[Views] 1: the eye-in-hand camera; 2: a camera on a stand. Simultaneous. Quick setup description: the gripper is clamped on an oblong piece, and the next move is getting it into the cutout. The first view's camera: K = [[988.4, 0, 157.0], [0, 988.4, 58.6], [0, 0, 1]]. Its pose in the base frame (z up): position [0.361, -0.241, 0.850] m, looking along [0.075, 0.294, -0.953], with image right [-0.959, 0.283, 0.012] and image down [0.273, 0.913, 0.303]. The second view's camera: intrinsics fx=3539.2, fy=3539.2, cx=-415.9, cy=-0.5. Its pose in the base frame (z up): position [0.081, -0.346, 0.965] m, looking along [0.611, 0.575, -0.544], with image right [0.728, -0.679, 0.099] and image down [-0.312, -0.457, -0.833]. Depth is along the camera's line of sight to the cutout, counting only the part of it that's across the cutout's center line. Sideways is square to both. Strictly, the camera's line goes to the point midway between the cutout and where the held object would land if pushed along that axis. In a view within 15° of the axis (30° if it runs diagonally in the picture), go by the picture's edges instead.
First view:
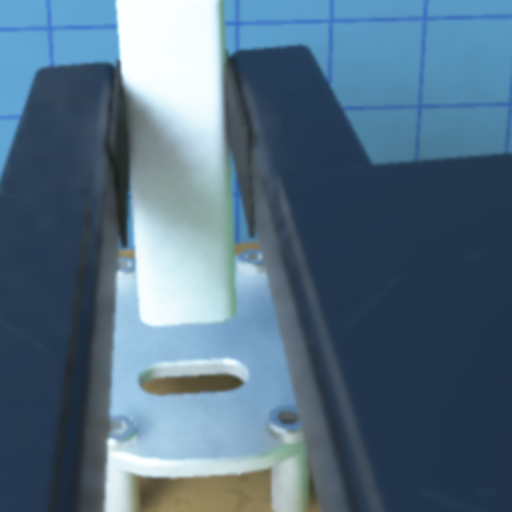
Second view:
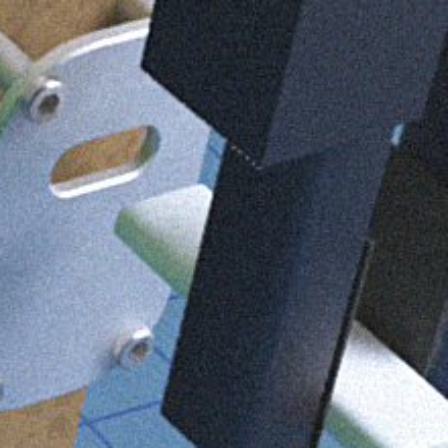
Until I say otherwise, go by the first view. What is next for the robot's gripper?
It's lined up and straight, so push it straight in.

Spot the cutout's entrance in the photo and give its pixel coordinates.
(192, 376)

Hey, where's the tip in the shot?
(188, 317)

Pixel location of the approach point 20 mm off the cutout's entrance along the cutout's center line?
(185, 257)

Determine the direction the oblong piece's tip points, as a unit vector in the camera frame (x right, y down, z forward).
[0.06, 0.95, 0.30]

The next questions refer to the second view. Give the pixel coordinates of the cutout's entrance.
(105, 160)

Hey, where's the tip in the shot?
(157, 208)

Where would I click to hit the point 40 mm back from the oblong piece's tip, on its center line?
(380, 410)

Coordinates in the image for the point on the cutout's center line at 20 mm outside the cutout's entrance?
(208, 255)

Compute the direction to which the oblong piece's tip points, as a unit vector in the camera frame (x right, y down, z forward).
[-0.50, -0.51, 0.70]

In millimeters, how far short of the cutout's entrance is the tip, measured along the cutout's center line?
10.2 mm

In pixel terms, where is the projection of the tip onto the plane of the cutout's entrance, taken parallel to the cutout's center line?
(105, 160)

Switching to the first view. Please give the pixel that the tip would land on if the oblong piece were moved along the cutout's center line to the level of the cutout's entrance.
(192, 376)
